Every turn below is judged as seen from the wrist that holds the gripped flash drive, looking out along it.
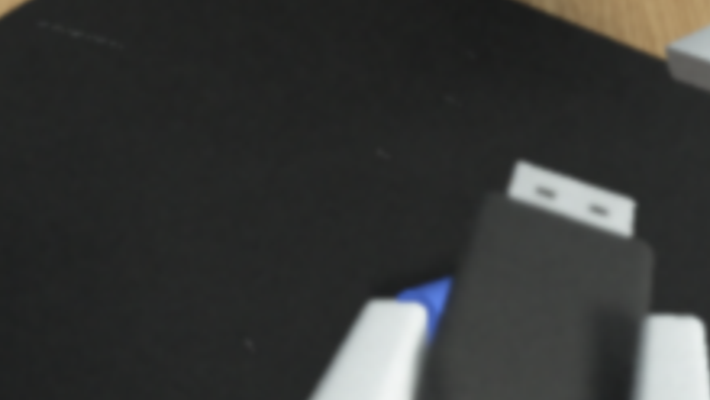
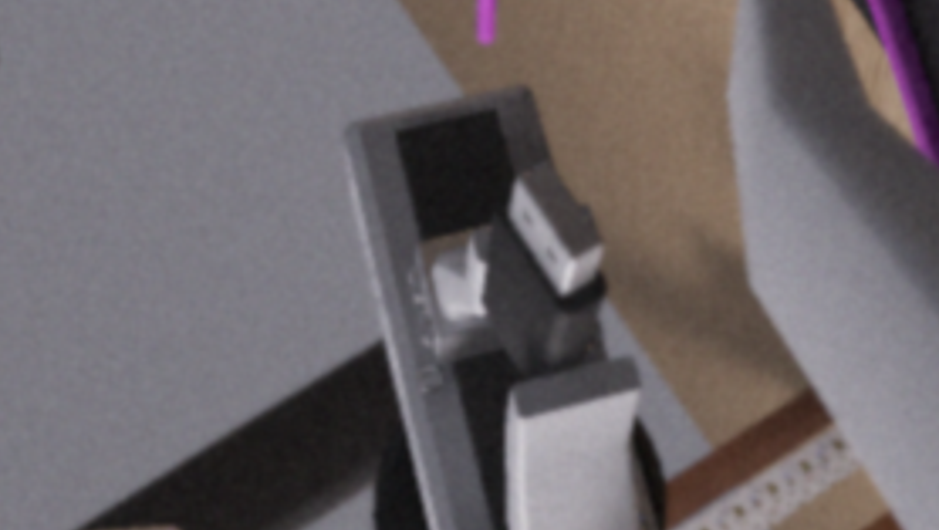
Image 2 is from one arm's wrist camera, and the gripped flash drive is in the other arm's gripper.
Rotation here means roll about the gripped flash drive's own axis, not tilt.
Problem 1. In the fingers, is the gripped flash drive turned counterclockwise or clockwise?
clockwise
